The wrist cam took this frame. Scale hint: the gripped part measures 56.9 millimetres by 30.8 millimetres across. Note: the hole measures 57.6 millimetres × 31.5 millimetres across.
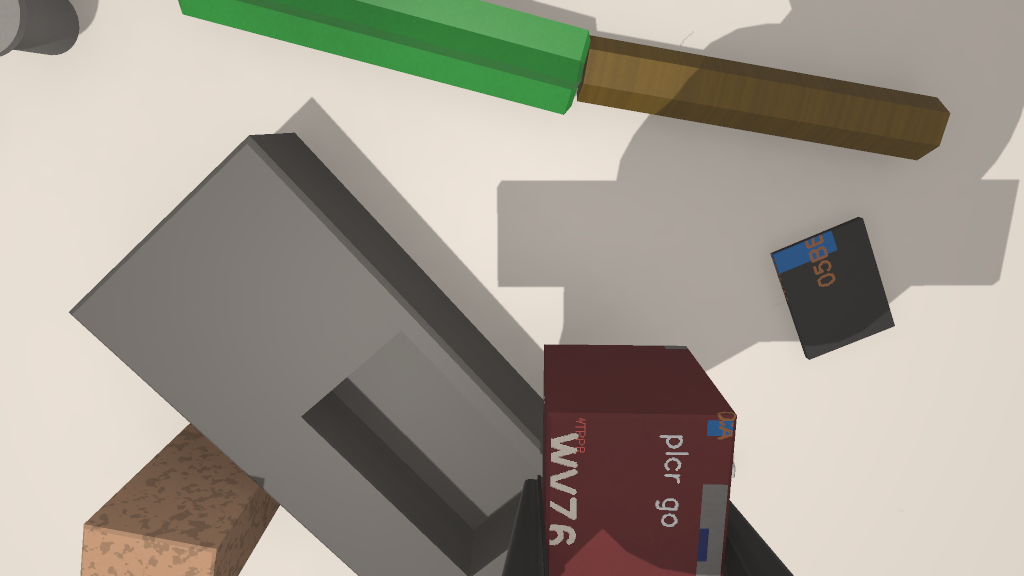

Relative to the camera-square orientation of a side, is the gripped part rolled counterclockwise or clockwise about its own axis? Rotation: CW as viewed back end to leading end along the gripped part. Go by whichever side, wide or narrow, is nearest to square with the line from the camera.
Clockwise
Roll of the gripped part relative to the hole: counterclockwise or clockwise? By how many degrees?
Clockwise, 41°
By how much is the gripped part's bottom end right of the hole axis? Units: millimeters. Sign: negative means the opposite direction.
39.8
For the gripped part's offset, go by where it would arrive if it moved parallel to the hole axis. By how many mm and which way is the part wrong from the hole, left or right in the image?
39.8 mm right
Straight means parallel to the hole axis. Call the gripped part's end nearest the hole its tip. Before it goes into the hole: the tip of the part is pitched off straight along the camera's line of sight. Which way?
Away from the lens
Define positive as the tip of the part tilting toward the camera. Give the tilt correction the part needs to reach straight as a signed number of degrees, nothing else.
2
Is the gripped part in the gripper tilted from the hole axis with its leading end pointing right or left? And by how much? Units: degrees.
Right, 2°
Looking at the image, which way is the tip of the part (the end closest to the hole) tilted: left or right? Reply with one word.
right
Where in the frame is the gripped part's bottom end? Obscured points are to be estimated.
(609,462)
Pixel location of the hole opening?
(437,461)
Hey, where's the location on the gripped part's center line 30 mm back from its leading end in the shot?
(628,543)
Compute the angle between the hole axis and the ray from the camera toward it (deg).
31°
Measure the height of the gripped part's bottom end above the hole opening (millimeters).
2.5 mm
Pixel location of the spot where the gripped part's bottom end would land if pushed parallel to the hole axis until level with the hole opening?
(608,456)
